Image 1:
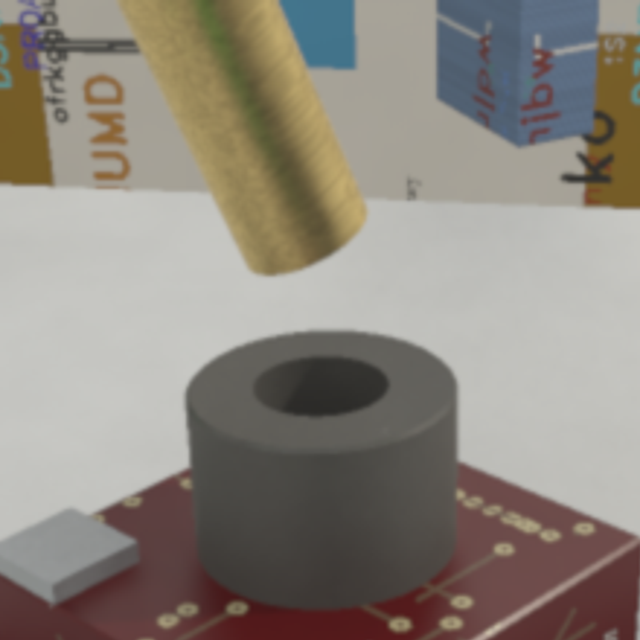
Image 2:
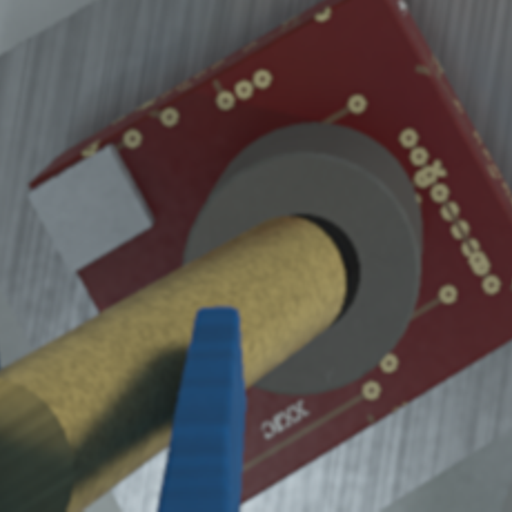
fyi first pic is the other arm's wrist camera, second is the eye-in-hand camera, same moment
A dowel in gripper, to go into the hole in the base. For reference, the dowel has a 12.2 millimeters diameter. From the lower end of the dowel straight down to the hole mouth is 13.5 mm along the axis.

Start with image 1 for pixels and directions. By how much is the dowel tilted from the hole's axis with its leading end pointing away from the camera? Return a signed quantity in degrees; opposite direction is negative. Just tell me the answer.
6.6
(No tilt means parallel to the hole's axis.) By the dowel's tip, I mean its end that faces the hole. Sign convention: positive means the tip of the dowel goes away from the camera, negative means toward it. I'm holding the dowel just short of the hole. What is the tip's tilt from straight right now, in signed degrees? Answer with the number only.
6.6
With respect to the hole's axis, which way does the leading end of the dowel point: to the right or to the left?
right
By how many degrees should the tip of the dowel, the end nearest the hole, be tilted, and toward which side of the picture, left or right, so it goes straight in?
20.6° to the left
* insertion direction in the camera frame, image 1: [0.05, 0.81, 0.58]
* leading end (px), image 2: [289, 278]
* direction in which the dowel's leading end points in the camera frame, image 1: [0.40, 0.68, 0.61]
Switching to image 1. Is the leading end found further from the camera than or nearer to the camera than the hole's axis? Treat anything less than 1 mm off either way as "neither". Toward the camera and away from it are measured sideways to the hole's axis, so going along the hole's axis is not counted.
further
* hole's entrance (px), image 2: [301, 274]
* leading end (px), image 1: [305, 234]
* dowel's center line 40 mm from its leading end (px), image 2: [52, 432]
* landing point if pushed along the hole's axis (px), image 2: [300, 241]
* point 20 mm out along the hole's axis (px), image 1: [313, 177]
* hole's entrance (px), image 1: [320, 385]
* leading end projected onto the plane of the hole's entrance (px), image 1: [310, 370]
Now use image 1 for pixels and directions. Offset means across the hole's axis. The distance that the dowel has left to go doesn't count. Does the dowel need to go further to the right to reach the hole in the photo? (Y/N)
Y
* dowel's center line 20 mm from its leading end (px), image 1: [214, 37]
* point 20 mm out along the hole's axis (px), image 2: [283, 334]
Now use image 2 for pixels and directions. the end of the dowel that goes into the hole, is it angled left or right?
right
